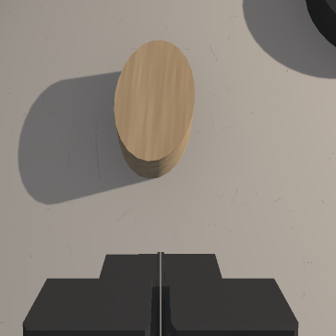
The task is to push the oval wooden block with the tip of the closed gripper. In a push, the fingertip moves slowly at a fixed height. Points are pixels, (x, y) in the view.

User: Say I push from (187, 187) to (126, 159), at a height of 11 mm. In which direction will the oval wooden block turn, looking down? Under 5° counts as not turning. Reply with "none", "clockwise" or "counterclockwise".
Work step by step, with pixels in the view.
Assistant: In the view, it goes mostly left.
The center of mass is at (155, 108).
The push's line passes below the center of mass.
Pushing left, below the center of mass, turns it clockwise.
Answer: clockwise
